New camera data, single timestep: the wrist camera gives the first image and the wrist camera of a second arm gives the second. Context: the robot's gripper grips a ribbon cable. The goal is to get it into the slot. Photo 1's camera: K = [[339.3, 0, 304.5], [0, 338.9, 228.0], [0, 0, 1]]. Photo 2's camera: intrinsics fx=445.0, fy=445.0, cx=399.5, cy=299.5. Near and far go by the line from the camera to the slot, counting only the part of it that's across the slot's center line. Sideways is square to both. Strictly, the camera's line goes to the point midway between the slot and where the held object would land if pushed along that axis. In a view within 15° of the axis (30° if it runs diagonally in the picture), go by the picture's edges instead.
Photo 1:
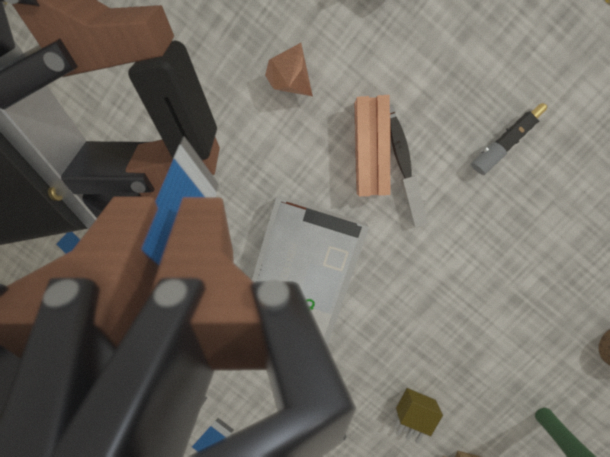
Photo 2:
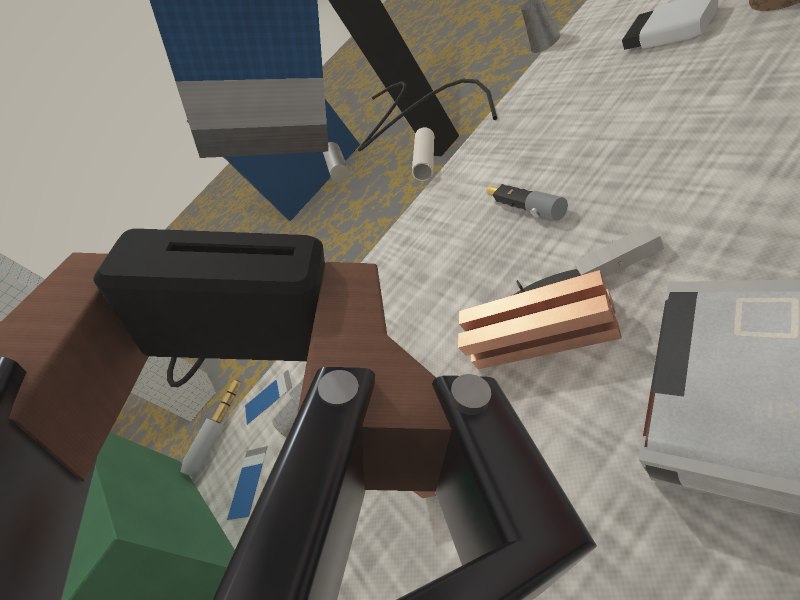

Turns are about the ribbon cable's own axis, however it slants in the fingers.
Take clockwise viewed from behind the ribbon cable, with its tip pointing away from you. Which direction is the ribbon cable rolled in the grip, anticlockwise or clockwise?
Anticlockwise

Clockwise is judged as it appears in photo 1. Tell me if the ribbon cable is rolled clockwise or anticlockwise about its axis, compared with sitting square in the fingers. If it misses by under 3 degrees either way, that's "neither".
Anticlockwise

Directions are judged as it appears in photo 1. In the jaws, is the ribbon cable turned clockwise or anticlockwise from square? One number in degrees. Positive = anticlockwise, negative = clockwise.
22

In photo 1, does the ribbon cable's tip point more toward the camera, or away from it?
Away

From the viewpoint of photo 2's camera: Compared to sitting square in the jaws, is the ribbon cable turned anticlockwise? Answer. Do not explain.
Yes
